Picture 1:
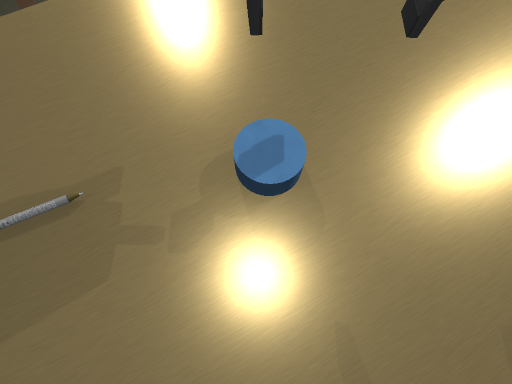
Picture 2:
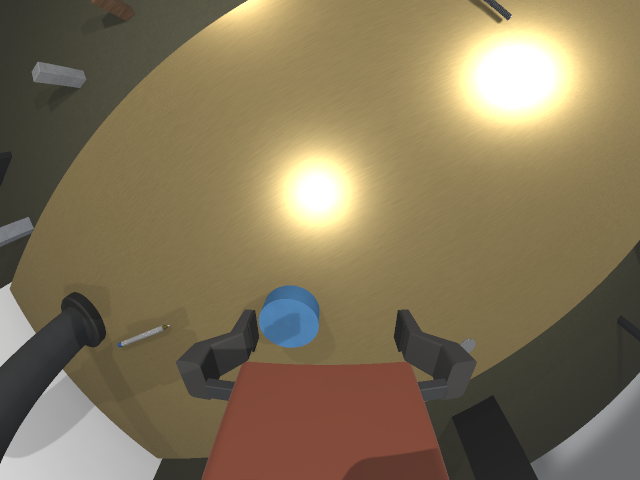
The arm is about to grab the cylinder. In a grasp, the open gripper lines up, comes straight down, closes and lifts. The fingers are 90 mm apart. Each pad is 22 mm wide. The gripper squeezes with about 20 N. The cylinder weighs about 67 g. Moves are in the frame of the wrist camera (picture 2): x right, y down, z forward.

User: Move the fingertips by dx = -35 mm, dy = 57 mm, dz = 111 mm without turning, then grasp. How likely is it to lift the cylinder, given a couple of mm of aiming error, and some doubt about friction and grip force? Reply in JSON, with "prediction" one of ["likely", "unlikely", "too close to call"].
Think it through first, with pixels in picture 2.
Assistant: Open fingertips: (251, 341) and (333, 343)
Their height above the table: 12 mm
Way in: clear.
The fingers overlap it by 15 mm from their tips.
They meet a corner or a slope.
That's too steep for friction to hold.
Answer: {"prediction": "unlikely"}
